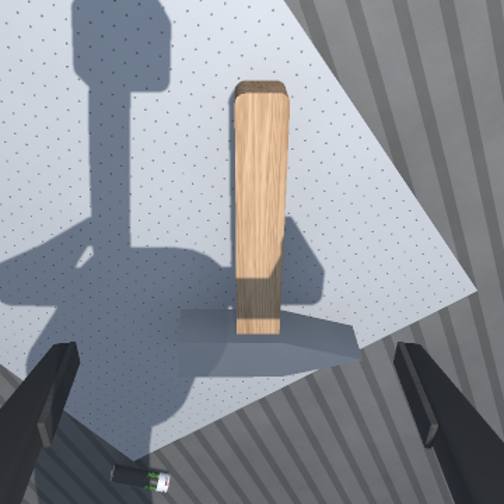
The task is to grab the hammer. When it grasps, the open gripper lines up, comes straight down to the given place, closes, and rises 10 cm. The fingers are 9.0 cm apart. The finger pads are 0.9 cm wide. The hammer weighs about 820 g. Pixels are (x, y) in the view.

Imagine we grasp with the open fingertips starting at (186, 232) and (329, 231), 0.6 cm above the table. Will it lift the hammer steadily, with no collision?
No
